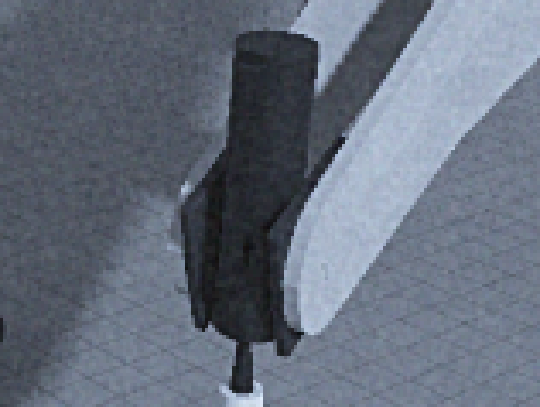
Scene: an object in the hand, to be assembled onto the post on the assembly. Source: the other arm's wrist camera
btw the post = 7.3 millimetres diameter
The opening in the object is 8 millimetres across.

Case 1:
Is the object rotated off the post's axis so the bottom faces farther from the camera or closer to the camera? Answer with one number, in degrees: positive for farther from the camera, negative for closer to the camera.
3

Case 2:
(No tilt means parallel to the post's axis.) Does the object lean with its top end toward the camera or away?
toward

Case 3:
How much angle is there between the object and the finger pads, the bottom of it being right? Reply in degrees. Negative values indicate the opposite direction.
0

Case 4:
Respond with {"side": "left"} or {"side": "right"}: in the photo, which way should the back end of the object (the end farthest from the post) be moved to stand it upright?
{"side": "left"}

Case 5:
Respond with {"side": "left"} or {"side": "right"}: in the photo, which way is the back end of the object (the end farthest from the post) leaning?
{"side": "right"}
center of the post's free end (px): [244, 344]
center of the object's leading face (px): [249, 325]
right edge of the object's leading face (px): [288, 328]
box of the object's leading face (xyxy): [210, 306, 288, 344]
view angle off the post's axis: 64 degrees
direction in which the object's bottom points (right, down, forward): [-0.06, 0.89, 0.45]
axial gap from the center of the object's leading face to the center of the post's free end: 2 mm
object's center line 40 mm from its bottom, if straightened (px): [263, 61]
